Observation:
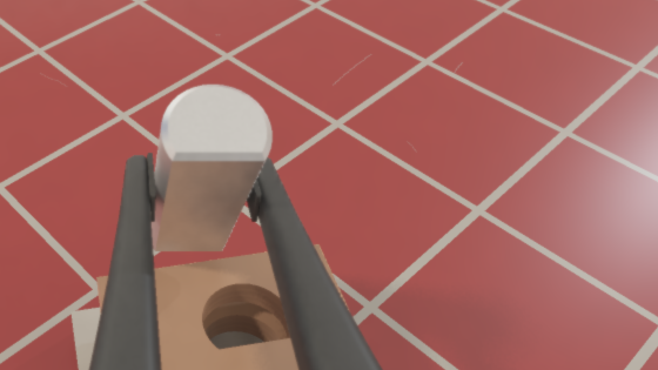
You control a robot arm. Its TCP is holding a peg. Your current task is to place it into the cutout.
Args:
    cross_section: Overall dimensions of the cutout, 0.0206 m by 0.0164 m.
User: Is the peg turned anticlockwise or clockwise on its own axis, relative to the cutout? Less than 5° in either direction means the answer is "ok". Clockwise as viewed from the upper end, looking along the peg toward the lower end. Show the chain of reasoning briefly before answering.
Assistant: Across its lower end, its midline runs from (151, 230) to (222, 230)
Matched to the cutout, that would run from (152, 236) to (221, 225)
So it's rolled about 9° clockwise
Final answer: Clockwise
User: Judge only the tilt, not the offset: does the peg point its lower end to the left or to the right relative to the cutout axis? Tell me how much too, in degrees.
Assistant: Left, 6°
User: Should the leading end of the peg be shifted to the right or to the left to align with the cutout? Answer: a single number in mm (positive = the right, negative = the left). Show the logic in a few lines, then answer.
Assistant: Lower end at (187, 230), cutout at (247, 320)
Gap along the axis ≈ 7.8 mm
Pushed straight in, it lands at (185, 250)
Its miss has a component of 68.4 px to the left
Scale that way ≈ 4.22 px/mm
Offset = 68.4 / 4.22 = 16.2 mm
Final answer: 16.2
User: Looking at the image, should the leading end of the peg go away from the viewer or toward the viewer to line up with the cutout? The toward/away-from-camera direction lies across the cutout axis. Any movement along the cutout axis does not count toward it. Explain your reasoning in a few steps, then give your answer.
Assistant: Lower end at (187, 230), cutout at (247, 320)
Gap along the axis ≈ 7.8 mm
Pushed straight in, it lands at (185, 250)
Its miss has a component of 60.9 px away from the viewer
Scale that way ≈ 3.43 px/mm
Offset = 60.9 / 3.43 = 17.8 mm
Final answer: Toward
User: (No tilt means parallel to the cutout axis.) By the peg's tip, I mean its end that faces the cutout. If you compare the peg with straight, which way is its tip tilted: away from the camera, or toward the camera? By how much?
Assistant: Away from the camera, 19 degrees
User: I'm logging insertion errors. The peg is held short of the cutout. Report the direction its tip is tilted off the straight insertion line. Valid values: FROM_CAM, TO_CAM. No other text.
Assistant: FROM_CAM
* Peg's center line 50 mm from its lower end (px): (215, 136)
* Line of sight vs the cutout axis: 33°
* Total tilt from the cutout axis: 20°
